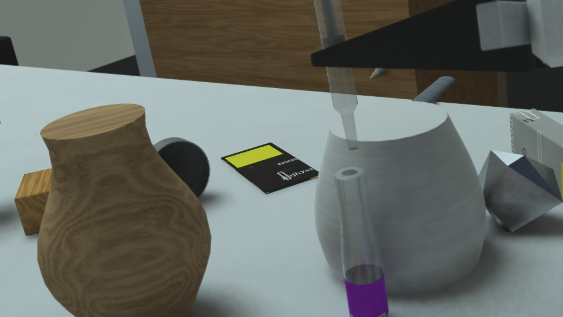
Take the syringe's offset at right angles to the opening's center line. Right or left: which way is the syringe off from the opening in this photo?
It's off to the right.
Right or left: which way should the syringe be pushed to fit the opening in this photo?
It should be pushed to the left.
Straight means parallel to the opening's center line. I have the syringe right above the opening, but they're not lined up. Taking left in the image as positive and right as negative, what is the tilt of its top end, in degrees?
2°
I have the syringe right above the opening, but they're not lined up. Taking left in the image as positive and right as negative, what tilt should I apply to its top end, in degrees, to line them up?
-2°
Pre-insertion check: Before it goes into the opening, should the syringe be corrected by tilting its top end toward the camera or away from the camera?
Its top end should be tilted 10° toward the camera.
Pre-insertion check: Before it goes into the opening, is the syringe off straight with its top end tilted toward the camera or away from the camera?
Its top end is tilted 10° away from the camera.
